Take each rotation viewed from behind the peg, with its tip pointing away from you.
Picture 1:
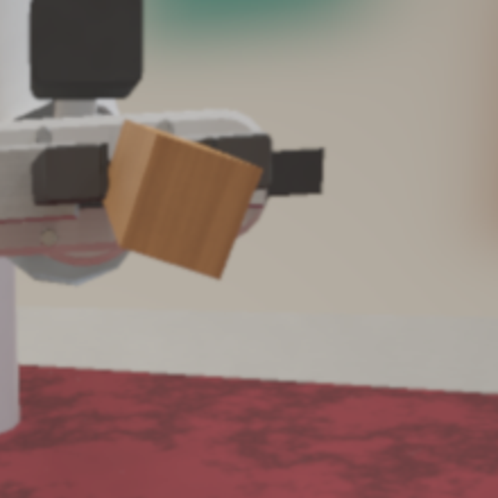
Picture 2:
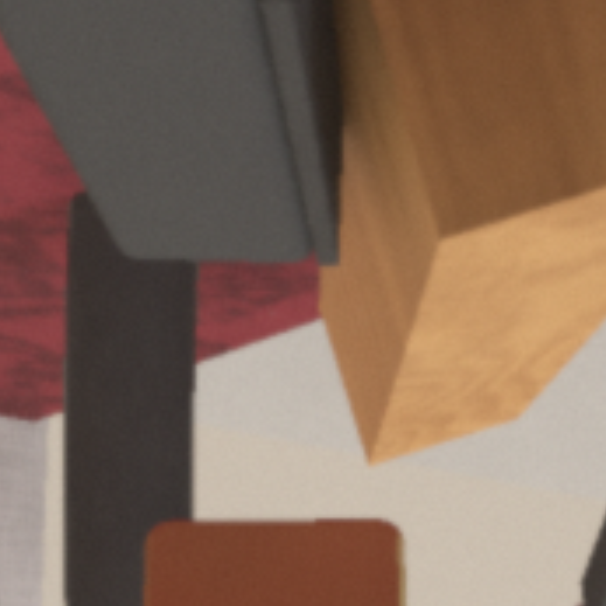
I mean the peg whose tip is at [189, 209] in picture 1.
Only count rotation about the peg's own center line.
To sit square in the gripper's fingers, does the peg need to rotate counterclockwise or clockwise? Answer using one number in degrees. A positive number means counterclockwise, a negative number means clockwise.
-19.7

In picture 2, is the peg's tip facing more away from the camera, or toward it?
away
